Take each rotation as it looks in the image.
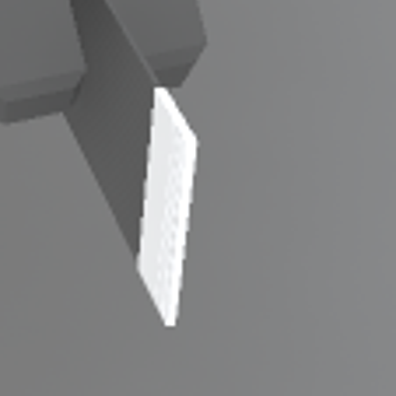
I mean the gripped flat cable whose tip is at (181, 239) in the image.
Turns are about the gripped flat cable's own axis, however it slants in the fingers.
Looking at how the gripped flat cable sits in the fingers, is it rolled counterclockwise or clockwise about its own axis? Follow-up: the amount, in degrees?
Clockwise, 10.1°
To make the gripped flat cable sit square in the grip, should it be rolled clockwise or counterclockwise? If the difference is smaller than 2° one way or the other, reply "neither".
Counterclockwise
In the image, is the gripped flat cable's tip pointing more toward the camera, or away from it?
Toward
